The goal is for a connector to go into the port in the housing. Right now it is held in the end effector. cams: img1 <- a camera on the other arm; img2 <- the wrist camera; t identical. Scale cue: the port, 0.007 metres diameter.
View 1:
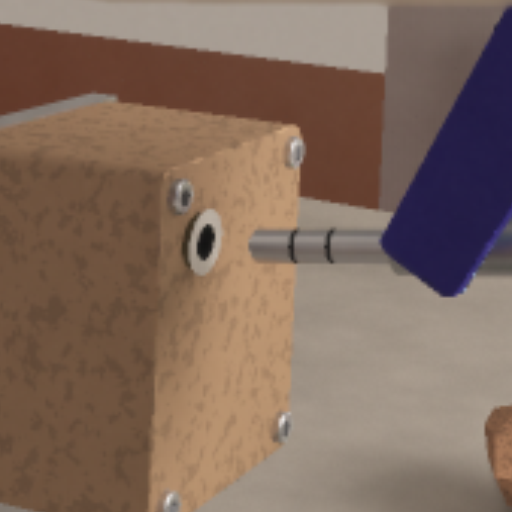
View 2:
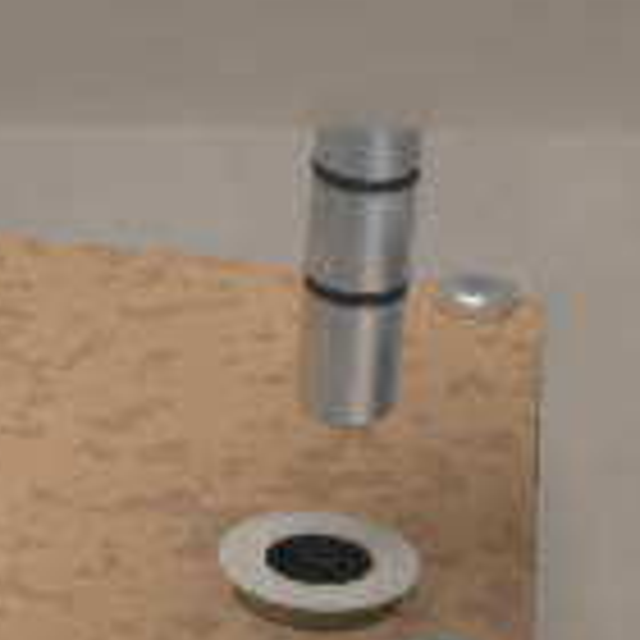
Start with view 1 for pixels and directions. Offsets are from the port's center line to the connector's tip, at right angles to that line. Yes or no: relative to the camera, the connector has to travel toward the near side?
No
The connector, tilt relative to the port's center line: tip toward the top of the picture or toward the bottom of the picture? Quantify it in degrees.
down, 8 degrees
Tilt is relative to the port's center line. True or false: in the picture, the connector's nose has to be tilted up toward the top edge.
True
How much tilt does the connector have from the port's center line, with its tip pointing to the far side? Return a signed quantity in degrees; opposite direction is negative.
3
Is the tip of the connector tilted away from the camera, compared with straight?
Yes
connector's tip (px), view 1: x=254, y=245
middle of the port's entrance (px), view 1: x=205, y=242
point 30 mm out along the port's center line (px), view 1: x=347, y=265
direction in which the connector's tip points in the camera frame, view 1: [-0.91, 0.07, 0.40]
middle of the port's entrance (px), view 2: x=319, y=559
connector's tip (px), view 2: x=344, y=409
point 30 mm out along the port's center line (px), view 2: x=357, y=104
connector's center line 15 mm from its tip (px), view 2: x=363, y=192
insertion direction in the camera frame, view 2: [-0.09, 0.96, 0.26]
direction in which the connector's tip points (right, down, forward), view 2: [-0.09, 0.92, 0.39]
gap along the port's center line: 11 mm
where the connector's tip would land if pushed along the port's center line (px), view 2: x=330, y=569
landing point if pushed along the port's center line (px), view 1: x=203, y=237
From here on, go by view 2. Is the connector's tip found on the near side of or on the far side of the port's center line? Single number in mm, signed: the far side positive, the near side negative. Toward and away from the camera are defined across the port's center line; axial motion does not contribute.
-1
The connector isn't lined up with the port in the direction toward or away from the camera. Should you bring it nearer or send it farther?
Farther
